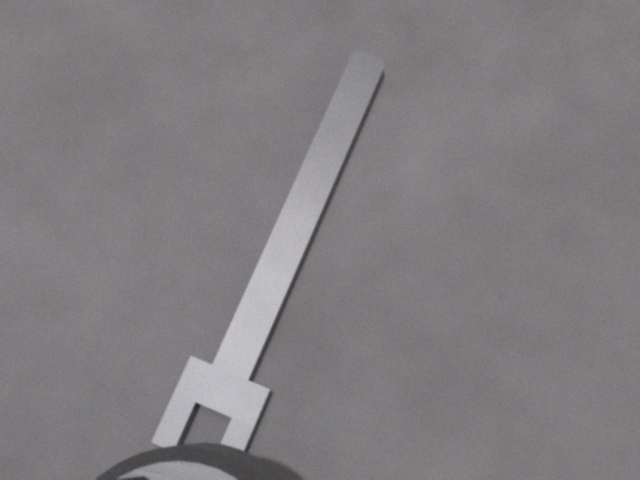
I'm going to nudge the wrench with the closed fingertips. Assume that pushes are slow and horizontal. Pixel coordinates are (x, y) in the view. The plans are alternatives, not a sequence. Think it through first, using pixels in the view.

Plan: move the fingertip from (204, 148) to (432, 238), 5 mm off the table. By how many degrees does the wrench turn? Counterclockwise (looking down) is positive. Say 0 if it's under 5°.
Center of mass: (279, 263)
Looking along the push, its line passes 36 mm left of the center of mass.
Pushing on the left turns it clockwise.
Answer: -44

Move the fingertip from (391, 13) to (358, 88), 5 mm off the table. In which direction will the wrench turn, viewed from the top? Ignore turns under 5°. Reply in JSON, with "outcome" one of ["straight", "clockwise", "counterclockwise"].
Center of mass: (279, 263)
Looking along the push, its line passes 1 mm left of the center of mass.
That leaves almost no lever to turn it.
Answer: {"outcome": "straight"}

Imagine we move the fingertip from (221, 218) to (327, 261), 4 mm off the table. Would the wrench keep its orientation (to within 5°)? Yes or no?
Center of mass: (279, 263)
Looking along the push, its line passes 9 mm left of the center of mass.
Pushing on the left turns it clockwise.
Answer: No

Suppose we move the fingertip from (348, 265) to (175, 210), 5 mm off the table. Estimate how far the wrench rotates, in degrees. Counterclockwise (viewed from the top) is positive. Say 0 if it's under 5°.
Center of mass: (279, 263)
Looking along the push, its line passes 8 mm right of the center of mass.
Pushing on the right turns it counterclockwise.
Answer: 31

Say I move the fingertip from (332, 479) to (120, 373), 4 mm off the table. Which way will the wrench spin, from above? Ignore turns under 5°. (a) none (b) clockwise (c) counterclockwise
Center of mass: (279, 263)
Looking along the push, its line passes 70 mm left of the center of mass.
Pushing on the left turns it clockwise.
Answer: b
